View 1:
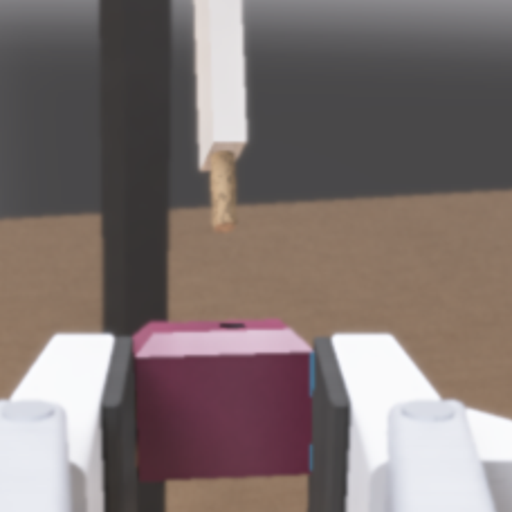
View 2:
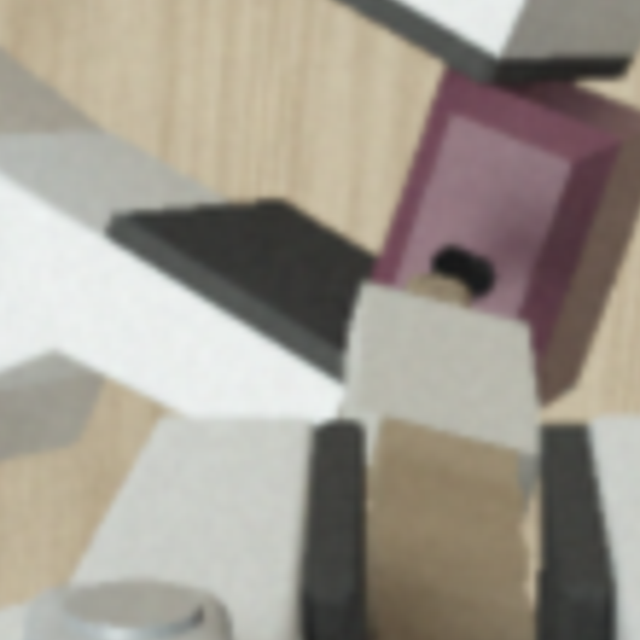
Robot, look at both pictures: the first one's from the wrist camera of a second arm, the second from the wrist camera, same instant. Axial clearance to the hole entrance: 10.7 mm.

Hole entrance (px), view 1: (232, 325)
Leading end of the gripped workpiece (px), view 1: (224, 227)
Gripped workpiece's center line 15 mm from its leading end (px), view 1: (220, 96)
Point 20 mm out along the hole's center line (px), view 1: (230, 141)
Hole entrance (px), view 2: (462, 273)
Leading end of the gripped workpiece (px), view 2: (436, 295)
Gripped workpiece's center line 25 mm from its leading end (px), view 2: (440, 418)
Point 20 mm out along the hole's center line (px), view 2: (361, 315)
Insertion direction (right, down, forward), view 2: [0.31, -0.27, 0.91]
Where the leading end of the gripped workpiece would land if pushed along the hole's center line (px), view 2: (487, 273)
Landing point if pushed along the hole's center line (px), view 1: (225, 323)
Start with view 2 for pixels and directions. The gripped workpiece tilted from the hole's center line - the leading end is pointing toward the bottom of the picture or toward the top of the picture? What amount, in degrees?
14 degrees up
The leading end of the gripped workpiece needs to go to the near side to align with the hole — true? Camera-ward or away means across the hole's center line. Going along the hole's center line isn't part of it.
No
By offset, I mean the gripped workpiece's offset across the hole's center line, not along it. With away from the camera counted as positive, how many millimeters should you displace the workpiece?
1.5 mm
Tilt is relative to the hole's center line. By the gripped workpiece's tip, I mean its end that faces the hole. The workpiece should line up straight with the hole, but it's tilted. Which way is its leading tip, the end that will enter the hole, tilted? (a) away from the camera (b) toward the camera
a
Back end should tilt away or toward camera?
away
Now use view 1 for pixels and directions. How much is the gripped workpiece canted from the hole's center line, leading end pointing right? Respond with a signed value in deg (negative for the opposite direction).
1
